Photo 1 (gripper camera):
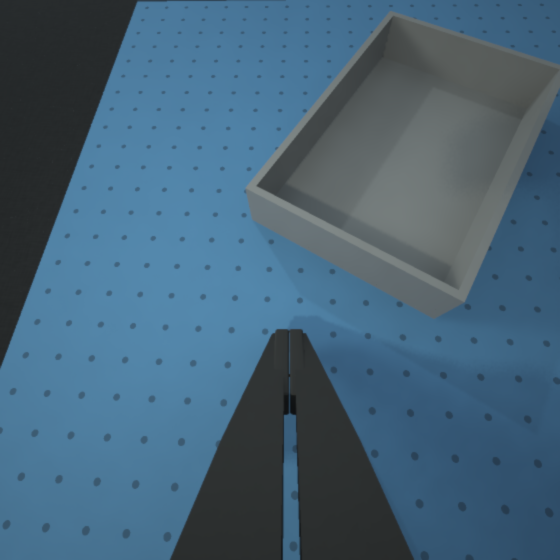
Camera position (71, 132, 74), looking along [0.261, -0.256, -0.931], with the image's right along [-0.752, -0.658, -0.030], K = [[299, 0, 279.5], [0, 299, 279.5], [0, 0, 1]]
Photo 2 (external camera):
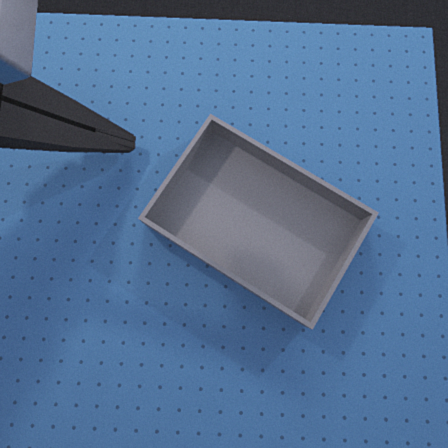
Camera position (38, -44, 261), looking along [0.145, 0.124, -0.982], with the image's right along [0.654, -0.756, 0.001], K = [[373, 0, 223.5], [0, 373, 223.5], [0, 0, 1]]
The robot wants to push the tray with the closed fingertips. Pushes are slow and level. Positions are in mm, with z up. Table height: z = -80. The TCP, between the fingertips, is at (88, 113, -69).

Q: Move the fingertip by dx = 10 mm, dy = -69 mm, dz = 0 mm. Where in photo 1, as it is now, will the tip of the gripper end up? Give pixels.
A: (358, 229)

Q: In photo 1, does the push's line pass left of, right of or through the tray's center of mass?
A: Through it

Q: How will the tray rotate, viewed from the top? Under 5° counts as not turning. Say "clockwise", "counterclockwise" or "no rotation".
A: no rotation
